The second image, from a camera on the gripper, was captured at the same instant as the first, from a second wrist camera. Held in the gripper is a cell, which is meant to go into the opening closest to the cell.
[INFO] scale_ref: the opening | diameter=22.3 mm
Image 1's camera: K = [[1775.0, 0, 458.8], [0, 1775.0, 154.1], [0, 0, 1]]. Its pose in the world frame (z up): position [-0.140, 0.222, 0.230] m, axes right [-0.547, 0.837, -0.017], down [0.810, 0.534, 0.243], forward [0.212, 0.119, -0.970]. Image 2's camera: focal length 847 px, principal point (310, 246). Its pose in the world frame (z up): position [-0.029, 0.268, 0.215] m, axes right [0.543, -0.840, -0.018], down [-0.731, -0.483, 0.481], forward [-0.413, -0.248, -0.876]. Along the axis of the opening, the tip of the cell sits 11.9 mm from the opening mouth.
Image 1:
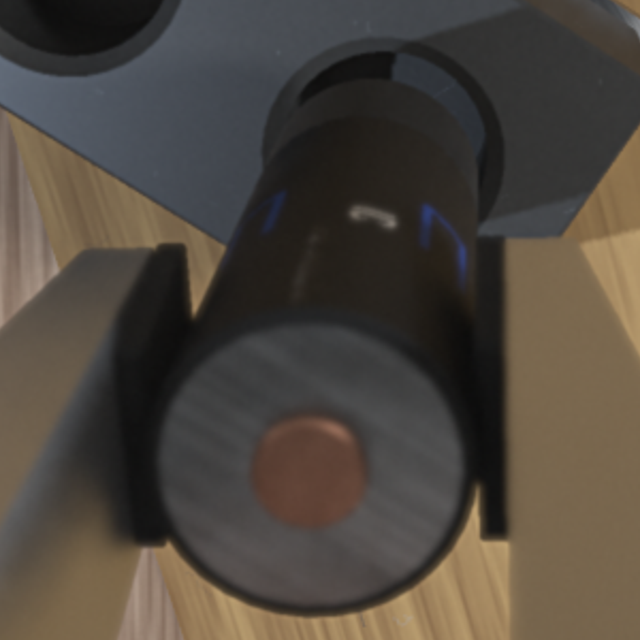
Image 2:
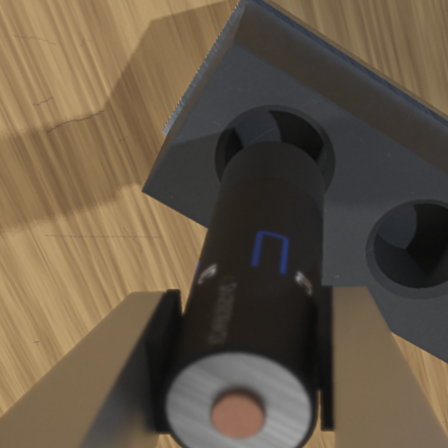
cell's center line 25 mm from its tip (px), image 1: (357, 253)
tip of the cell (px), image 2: (273, 188)

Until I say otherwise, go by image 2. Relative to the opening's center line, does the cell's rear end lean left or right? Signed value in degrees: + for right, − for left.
0
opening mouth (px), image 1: (383, 157)
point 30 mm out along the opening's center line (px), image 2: (266, 226)
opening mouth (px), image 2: (274, 162)
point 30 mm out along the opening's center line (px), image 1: (363, 237)
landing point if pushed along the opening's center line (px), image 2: (276, 165)

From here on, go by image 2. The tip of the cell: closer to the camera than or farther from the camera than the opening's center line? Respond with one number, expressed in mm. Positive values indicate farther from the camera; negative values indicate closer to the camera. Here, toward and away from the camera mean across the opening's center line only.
0.6

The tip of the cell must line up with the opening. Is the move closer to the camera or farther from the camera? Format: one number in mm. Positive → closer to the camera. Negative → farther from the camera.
0.6
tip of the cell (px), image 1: (373, 180)
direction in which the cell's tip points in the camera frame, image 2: [0.03, -0.48, 0.88]
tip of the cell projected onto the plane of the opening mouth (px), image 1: (380, 151)

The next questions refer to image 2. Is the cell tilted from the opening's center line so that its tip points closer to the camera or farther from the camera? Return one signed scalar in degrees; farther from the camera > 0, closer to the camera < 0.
0
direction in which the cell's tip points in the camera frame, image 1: [0.01, -0.24, 0.97]
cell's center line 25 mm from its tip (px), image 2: (263, 247)
